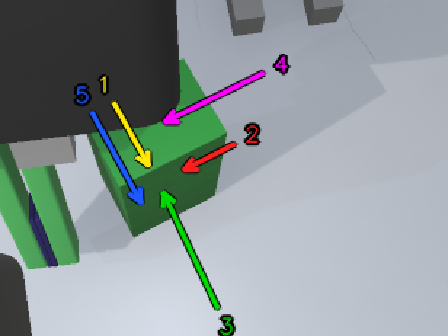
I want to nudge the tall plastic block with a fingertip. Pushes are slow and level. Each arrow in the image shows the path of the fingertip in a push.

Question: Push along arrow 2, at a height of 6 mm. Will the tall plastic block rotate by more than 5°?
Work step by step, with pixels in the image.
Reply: The push goes from (234, 144) to (184, 169).
In the image, it goes mostly left.
The center of mass is at (155, 158). Projected to the push's height, it's at (157, 183).
The push's line passes through the center of mass.
Pushing left, through the center of mass, slides it with almost no turn.
Answer: No.
